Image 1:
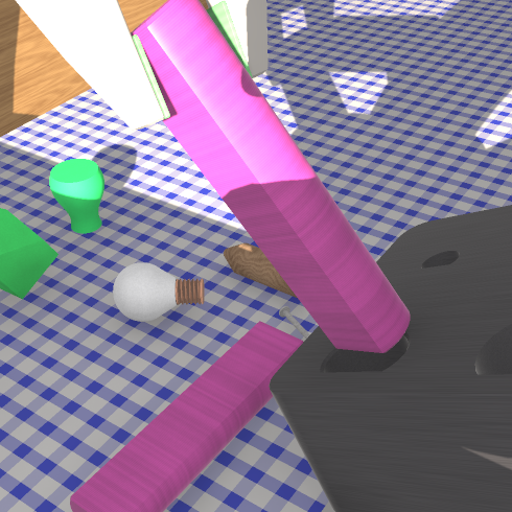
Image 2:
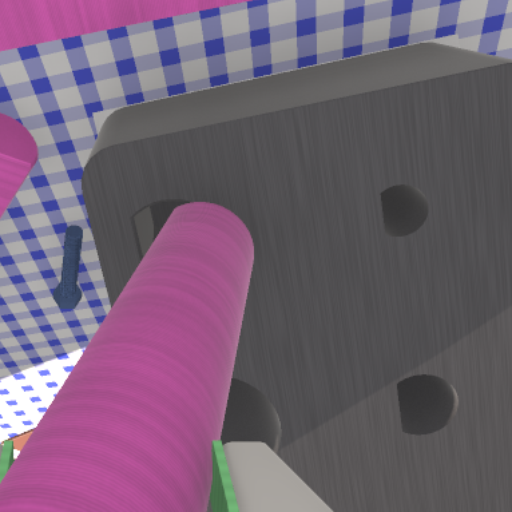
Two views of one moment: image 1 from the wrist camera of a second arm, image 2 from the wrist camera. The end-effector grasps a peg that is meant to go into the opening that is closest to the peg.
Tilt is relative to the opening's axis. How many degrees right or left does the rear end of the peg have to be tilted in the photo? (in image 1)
10° right.

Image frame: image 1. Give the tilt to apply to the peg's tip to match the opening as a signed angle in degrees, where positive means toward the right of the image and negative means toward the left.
-10°

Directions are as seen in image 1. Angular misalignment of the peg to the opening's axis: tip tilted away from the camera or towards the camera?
Away

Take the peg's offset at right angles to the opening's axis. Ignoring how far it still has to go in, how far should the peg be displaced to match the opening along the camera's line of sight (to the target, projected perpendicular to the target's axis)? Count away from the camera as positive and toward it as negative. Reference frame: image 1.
-7 mm

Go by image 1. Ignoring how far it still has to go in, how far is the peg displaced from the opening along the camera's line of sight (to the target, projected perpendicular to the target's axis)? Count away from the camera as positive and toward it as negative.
+7 mm

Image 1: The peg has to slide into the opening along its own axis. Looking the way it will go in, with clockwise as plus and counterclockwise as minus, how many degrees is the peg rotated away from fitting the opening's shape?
+13°

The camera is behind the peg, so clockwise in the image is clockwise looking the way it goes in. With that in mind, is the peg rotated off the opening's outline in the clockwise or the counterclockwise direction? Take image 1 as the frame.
It's rotated off in the clockwise direction.

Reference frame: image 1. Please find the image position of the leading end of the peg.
[373, 335]

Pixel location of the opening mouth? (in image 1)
[363, 354]

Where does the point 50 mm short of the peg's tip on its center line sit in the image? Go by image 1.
[296, 229]

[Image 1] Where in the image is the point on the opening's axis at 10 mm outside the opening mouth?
[353, 331]

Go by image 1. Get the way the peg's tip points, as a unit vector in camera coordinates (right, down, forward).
[0.60, 0.67, 0.44]

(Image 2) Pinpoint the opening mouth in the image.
[173, 251]

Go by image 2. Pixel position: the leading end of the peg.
[202, 249]

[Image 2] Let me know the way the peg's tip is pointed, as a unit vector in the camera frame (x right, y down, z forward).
[0.28, -0.26, 0.93]

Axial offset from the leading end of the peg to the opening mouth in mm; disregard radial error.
2 mm

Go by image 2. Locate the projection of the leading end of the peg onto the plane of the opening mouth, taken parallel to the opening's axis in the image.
[202, 247]

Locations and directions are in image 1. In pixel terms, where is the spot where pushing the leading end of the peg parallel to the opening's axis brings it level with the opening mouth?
[375, 340]

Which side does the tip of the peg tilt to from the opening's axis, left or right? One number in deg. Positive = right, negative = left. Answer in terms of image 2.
11
